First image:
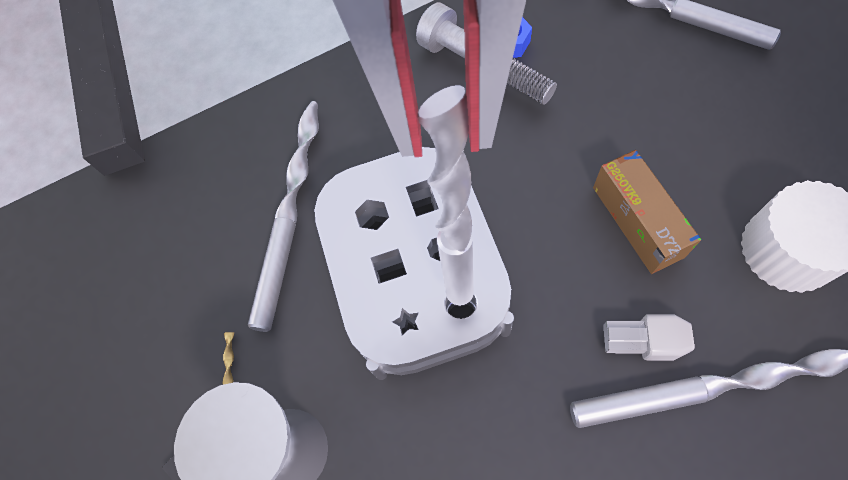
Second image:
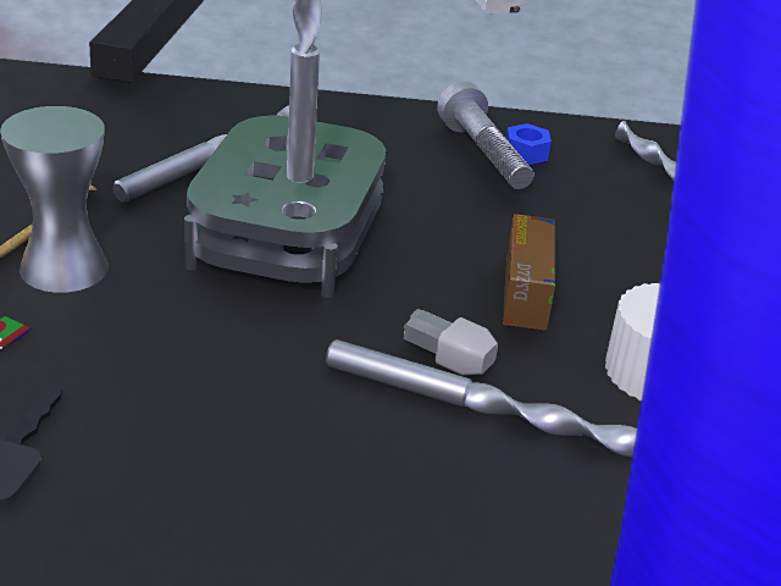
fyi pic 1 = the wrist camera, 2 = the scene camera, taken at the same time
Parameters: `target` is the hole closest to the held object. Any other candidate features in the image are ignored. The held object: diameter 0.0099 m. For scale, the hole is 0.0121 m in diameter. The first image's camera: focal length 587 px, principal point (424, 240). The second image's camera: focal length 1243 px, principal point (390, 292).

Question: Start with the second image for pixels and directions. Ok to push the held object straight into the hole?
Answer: Yes. It's lined up and straight, so guide it straight in.
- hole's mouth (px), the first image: (460, 303)
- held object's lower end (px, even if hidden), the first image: (459, 292)
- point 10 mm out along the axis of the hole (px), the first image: (460, 295)
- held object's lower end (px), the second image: (299, 177)
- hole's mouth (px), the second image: (298, 210)
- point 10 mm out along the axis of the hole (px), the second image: (300, 187)
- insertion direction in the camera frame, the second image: [-0.08, 0.82, 0.57]
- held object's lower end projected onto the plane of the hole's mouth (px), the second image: (298, 210)
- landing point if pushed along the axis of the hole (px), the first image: (460, 304)
